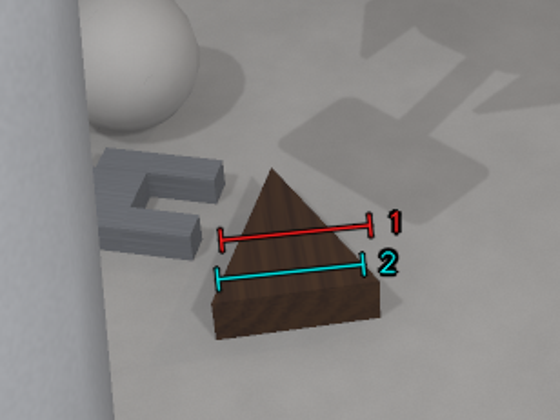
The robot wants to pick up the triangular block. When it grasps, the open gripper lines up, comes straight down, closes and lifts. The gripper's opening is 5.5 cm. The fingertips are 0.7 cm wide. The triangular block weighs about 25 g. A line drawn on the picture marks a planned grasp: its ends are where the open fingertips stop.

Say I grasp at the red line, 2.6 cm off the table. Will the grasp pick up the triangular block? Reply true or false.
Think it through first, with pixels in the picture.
Open fingertips: (221, 240) and (370, 225)
Way in: clear.
Between the pads: nothing. They close 0.7 cm short of it.
Answer: false
